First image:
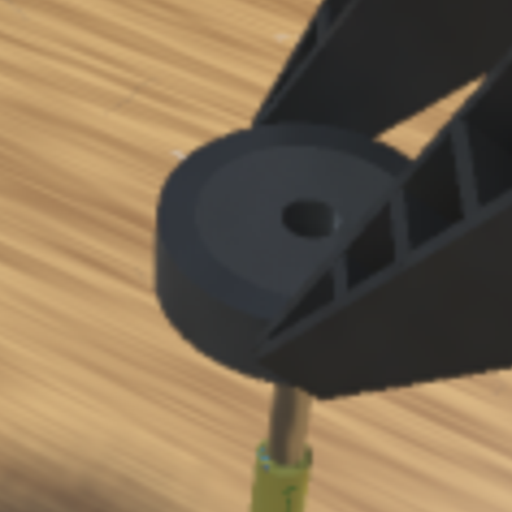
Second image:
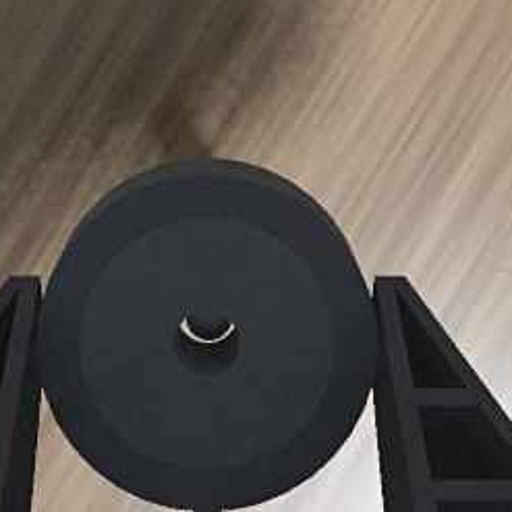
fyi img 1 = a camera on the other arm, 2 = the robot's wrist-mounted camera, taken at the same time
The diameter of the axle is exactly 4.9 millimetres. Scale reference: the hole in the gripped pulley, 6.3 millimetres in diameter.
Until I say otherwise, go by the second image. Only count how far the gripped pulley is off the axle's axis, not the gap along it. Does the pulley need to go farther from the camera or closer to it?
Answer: Farther from the camera, by 0.6 mm.

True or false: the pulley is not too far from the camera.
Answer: True
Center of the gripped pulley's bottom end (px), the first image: (301, 284)
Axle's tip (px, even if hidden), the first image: (306, 285)
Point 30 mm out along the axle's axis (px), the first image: (334, 70)
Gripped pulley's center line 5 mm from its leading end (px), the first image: (305, 251)
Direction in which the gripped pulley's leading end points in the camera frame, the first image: [-0.08, 0.70, 0.71]
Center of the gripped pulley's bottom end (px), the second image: (207, 312)
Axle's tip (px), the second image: (209, 317)
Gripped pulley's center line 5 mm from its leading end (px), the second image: (207, 327)
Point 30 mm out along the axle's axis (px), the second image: (209, 430)
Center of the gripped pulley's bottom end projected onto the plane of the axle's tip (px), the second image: (207, 311)
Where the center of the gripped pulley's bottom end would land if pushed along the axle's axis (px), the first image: (300, 286)
